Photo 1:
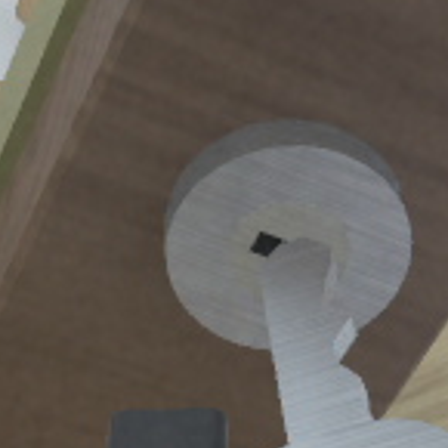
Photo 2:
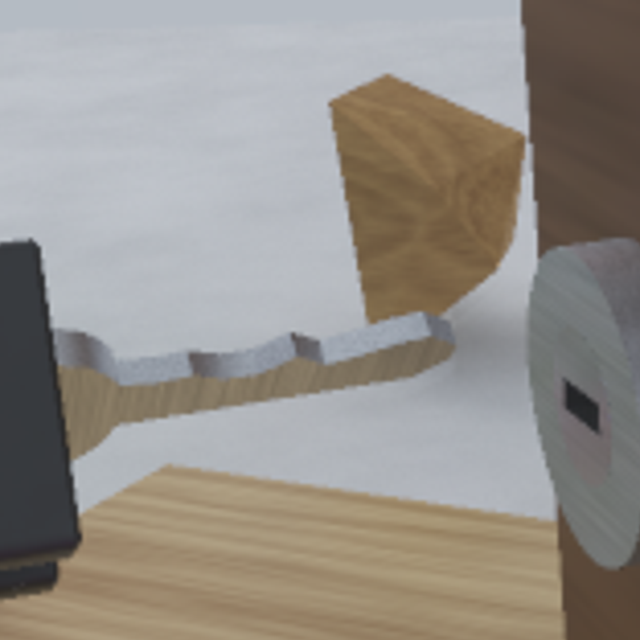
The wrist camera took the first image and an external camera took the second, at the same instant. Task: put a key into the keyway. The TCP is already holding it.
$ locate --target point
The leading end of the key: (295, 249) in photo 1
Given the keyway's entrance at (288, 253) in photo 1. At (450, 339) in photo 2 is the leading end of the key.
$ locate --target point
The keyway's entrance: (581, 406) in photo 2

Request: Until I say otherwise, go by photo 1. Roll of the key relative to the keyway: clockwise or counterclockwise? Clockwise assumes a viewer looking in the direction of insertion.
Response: Counterclockwise
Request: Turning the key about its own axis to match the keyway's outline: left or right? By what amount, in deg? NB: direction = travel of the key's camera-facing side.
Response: 43° right
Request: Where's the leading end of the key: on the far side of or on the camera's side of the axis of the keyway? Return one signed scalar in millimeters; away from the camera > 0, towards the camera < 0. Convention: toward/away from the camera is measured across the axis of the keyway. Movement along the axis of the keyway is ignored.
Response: -8
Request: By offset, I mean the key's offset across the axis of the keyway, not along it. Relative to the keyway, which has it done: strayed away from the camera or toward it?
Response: toward
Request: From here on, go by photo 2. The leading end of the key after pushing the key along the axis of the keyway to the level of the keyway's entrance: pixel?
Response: (562, 321)
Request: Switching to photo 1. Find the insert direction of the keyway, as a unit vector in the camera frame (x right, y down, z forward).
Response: [-0.04, -0.56, 0.83]
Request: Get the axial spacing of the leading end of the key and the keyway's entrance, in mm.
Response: 11
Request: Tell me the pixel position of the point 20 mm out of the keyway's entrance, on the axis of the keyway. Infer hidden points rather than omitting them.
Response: (304, 362)
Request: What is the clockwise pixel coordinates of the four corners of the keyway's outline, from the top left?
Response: (260, 230), (328, 256), (316, 275), (249, 250)
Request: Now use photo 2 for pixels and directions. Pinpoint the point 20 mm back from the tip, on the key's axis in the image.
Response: (230, 374)
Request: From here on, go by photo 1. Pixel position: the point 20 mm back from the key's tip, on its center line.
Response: (321, 370)
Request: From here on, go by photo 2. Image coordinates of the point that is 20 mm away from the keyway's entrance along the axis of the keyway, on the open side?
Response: (363, 442)
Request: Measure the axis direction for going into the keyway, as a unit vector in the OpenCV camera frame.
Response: [0.97, -0.11, 0.23]
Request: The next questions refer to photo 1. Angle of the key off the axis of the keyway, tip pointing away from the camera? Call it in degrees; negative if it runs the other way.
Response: -1
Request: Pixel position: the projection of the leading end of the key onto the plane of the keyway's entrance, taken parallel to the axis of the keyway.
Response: (287, 196)
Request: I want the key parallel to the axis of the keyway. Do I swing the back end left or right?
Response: Left
